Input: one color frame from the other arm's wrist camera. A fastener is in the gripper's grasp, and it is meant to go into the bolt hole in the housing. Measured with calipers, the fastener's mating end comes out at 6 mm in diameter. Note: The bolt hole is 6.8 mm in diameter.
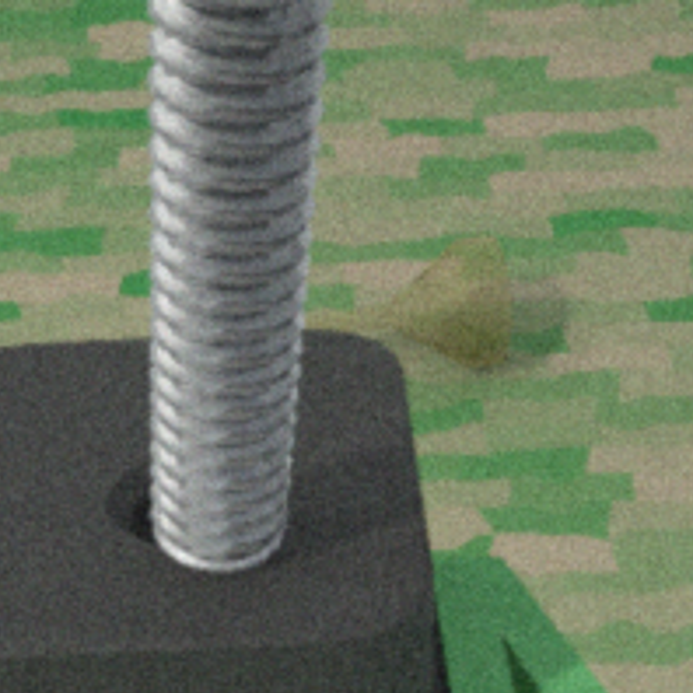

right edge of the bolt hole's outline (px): [269, 490]

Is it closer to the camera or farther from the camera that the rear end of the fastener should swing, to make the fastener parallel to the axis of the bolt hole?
farther

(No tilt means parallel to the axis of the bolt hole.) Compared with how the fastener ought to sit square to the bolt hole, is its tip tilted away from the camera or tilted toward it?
Away from the camera
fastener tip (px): [218, 530]

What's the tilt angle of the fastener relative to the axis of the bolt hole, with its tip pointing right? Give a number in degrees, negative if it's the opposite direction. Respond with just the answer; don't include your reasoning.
-6
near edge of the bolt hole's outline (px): [201, 535]
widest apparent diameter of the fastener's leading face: 130 px
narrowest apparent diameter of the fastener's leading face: 87 px
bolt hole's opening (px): [197, 497]
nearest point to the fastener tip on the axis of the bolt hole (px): [196, 483]

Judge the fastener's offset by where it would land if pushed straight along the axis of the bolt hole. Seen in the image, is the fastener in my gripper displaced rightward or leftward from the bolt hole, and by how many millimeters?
Rightward, 0.8 mm

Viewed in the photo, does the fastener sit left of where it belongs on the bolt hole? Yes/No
No
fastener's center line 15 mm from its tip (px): [231, 215]
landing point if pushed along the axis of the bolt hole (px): [220, 543]

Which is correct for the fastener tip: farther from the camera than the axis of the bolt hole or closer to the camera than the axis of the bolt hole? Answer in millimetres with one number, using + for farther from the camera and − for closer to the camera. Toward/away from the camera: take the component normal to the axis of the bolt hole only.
-4.2

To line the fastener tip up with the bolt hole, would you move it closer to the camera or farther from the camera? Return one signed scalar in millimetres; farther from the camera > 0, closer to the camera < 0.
4.2
